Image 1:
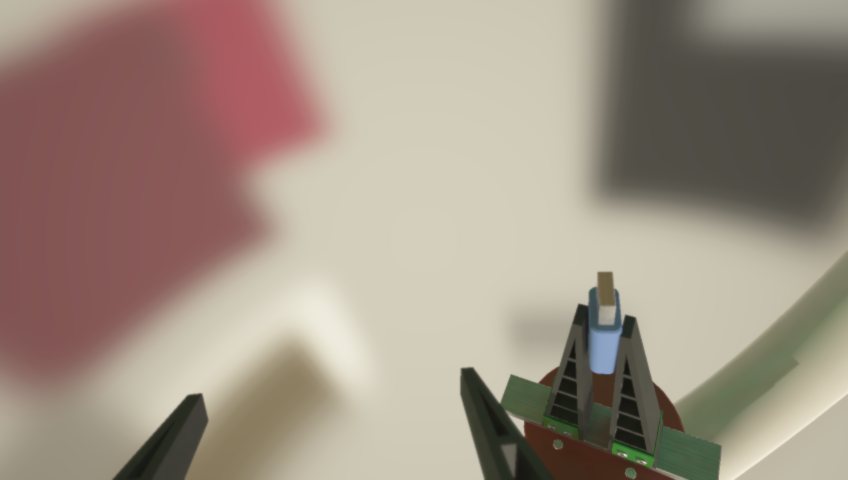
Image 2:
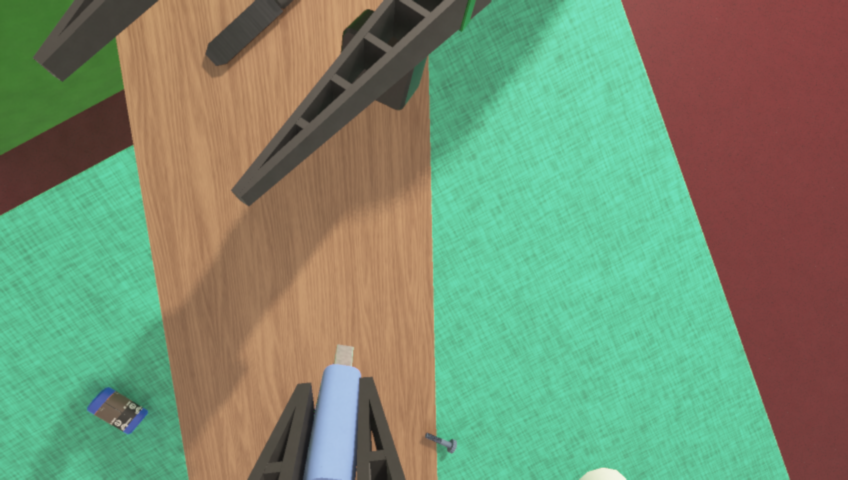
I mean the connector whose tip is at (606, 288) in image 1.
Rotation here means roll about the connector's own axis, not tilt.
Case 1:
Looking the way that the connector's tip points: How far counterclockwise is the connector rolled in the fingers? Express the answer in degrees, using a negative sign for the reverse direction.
-16
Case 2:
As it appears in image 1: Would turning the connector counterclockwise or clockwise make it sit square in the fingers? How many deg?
clockwise, 16°
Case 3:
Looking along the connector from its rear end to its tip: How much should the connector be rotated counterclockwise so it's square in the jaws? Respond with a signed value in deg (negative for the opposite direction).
+16
